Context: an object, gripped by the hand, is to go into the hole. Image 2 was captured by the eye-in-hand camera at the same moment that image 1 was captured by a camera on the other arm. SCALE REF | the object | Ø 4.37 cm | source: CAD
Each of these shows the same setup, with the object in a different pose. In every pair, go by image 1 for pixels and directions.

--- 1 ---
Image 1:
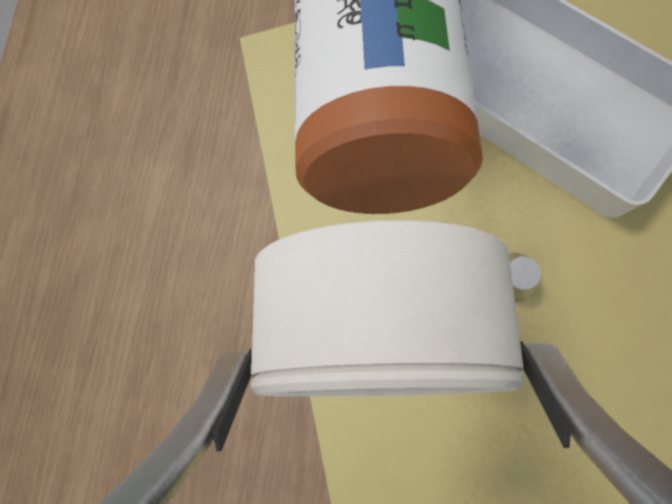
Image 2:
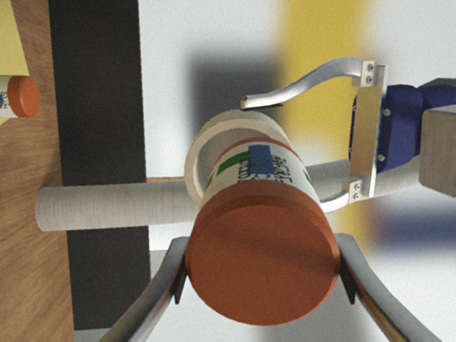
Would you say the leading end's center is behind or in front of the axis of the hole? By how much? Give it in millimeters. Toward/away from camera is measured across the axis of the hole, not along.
8 mm in front
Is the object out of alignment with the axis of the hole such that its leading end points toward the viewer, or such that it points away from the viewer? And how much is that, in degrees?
2 degrees toward
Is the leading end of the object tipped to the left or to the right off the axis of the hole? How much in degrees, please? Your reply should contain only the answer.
1 degree right
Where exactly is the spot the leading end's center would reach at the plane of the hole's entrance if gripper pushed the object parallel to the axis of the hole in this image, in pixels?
(392, 253)
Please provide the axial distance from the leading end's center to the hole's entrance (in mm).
18

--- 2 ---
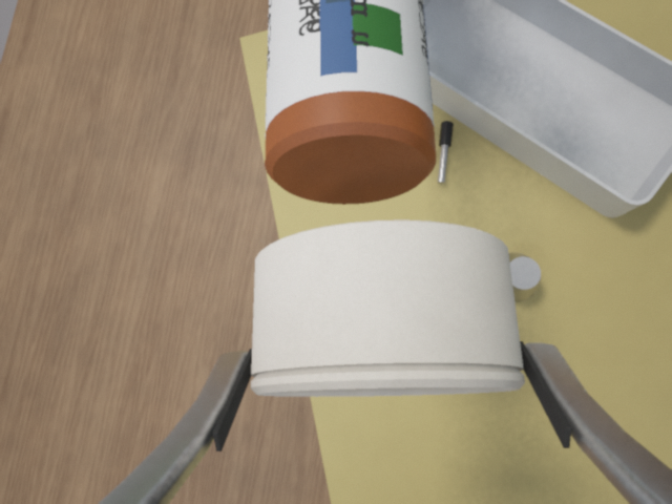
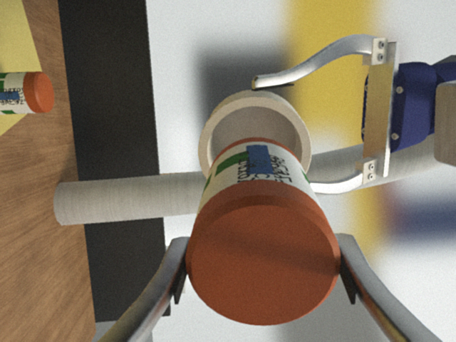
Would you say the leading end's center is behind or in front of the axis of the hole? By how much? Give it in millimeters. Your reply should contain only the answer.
0 mm
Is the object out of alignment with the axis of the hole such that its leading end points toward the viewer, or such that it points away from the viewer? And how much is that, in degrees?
1 degree away
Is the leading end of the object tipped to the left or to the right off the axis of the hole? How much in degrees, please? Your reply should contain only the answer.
0 degrees
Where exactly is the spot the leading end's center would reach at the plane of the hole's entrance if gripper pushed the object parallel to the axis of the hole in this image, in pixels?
(353, 265)
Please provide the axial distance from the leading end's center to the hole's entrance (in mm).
24
